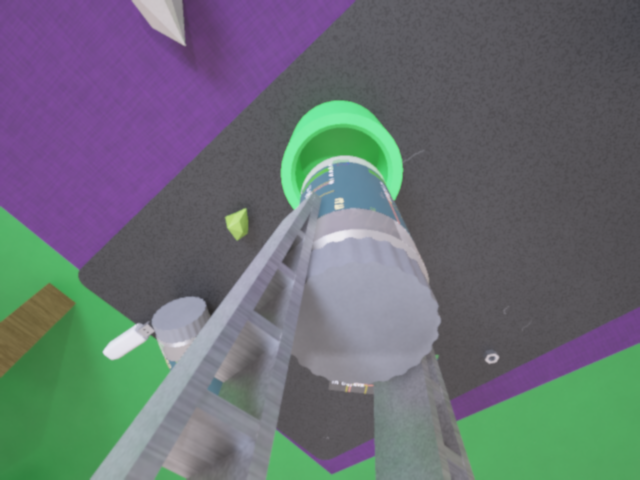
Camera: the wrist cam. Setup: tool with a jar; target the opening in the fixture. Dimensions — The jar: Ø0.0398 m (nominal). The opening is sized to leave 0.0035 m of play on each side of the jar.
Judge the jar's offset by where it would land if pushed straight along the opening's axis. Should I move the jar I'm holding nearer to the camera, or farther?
I should move it nearer.

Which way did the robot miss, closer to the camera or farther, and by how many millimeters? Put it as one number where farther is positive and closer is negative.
+5 mm

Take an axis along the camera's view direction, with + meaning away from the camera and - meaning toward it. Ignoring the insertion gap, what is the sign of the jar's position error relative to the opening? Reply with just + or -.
+
